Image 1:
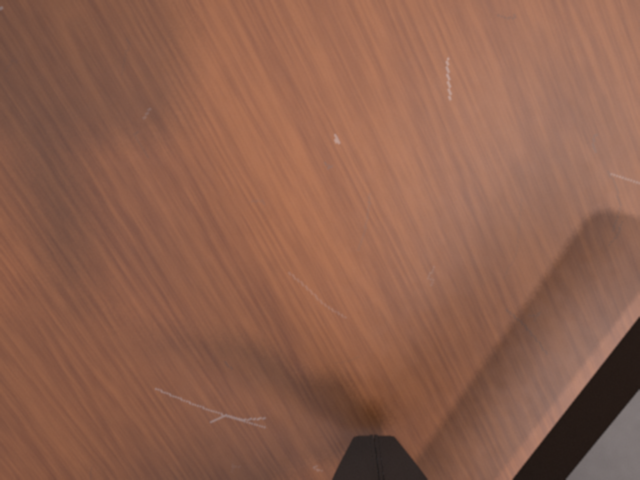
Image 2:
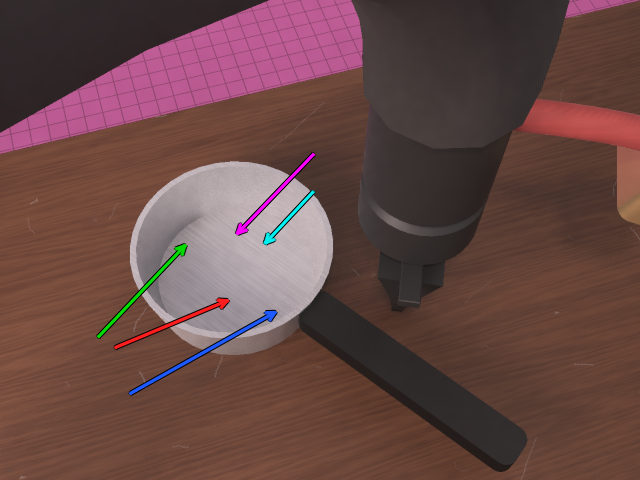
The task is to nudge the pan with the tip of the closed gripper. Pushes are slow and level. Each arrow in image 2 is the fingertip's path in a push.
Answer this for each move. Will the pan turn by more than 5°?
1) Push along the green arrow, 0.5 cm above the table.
Yes.
